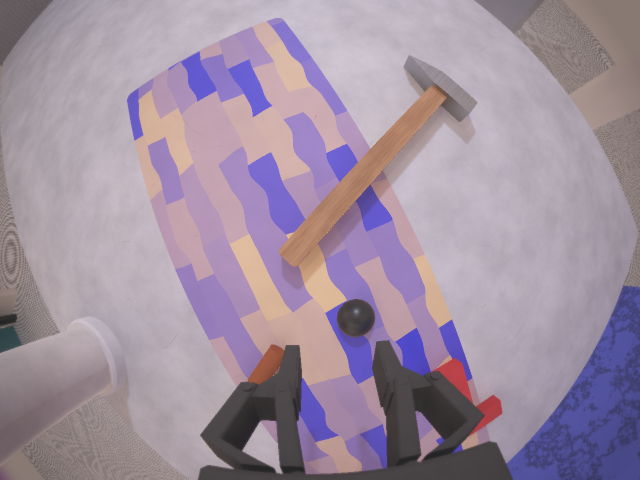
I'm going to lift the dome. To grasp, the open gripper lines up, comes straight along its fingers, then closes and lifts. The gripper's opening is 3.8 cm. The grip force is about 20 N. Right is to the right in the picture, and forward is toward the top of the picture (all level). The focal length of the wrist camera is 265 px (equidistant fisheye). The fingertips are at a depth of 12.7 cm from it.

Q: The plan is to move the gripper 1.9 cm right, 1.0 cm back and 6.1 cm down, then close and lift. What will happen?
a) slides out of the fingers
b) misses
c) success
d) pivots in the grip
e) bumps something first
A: b

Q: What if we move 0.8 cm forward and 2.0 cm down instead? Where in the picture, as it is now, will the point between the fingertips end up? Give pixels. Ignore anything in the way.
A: [335, 332]

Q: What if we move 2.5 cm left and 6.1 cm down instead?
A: [296, 326]

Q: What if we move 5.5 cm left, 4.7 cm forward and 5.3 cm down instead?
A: [253, 263]

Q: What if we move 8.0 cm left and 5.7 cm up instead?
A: [130, 395]
